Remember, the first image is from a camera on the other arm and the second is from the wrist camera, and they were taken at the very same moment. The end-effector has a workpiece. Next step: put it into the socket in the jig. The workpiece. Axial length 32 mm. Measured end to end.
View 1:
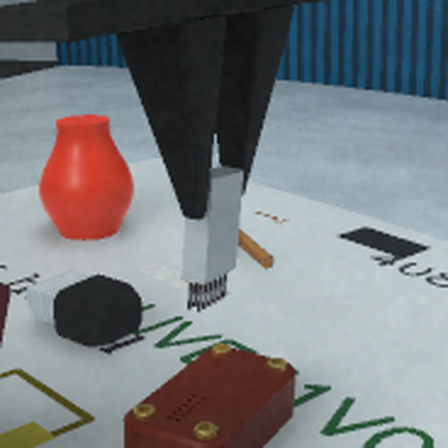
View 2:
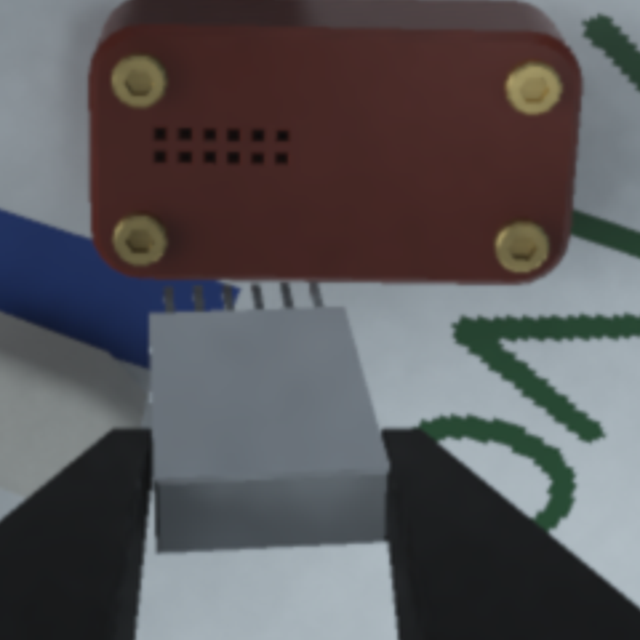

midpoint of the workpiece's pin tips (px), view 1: (207,303)
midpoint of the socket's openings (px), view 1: (187,407)
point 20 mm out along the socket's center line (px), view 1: (186,336)
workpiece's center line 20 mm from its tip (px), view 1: (213,222)
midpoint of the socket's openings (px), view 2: (221,146)
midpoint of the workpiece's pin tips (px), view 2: (241,301)
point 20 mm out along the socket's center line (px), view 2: (215,218)
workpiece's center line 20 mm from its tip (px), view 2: (259,421)
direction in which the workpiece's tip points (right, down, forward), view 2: [-0.08, -0.33, 0.94]
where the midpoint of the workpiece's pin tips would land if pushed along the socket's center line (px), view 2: (245,185)
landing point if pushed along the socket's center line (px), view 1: (206,407)

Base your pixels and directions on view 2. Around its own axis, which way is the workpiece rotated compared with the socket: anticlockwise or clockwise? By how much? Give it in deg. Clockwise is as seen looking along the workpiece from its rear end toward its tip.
1.1° anticlockwise

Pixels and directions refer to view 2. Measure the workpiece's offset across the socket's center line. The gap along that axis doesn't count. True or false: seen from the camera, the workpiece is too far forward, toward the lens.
False

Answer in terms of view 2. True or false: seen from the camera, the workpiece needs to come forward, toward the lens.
True

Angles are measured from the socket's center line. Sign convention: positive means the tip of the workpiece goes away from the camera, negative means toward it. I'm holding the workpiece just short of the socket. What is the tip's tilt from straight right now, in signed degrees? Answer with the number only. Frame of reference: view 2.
-1.9

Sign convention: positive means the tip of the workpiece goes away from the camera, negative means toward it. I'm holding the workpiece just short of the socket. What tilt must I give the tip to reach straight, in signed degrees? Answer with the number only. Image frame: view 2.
1.9

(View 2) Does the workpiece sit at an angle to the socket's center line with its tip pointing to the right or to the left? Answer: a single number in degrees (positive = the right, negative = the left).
-4.9

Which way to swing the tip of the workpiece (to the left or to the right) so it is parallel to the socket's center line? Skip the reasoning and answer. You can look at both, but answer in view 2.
right

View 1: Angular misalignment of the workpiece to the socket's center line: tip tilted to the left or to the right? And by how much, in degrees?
4.2° left

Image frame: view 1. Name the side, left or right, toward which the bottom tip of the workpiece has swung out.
left
